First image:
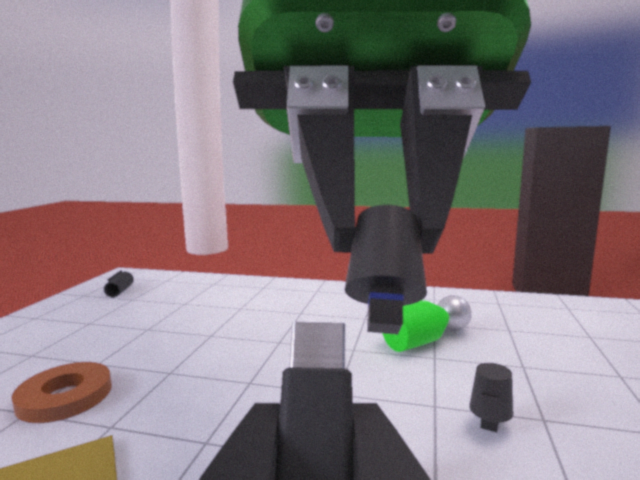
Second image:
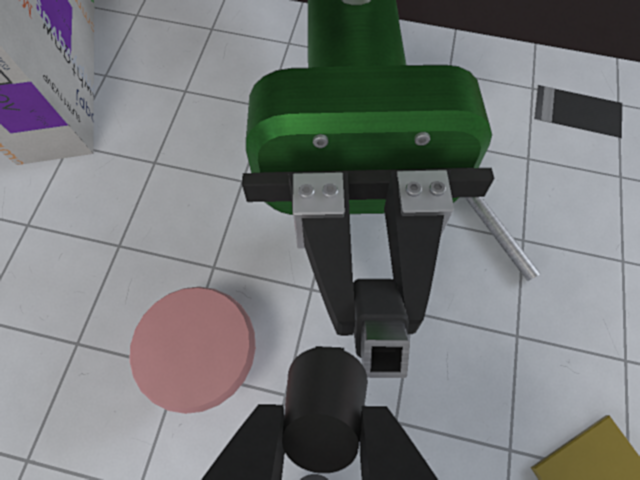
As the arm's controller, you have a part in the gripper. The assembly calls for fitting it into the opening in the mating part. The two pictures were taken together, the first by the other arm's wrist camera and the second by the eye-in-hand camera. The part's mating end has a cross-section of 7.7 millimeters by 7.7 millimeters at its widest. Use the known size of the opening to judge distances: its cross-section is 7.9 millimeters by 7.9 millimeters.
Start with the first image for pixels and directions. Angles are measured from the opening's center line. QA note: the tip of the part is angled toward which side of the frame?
Left

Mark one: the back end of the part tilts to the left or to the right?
right

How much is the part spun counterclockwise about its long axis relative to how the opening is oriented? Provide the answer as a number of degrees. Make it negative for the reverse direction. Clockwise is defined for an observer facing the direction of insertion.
0

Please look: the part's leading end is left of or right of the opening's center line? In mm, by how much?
Right, 15.2 mm

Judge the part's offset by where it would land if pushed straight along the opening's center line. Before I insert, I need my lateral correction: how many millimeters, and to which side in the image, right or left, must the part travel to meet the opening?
15.2 mm, left

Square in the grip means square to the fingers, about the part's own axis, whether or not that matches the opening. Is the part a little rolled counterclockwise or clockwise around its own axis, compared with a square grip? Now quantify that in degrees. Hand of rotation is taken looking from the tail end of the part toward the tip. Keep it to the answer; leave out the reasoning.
0 deg
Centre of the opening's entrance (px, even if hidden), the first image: x=319, y=330
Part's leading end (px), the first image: x=384, y=329
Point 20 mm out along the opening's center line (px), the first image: x=321, y=253
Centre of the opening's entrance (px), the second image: x=386, y=359
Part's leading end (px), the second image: x=329, y=358
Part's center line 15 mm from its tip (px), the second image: x=325, y=396
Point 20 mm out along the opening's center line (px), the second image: x=397, y=413
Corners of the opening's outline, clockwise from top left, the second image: x=372, y=346, x=402, y=347, x=400, y=372, x=370, y=371
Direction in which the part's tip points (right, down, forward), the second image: [0.09, -0.35, 0.93]
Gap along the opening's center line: 0.4 mm
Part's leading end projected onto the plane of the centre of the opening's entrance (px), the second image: x=329, y=357
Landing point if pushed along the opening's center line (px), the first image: x=384, y=330
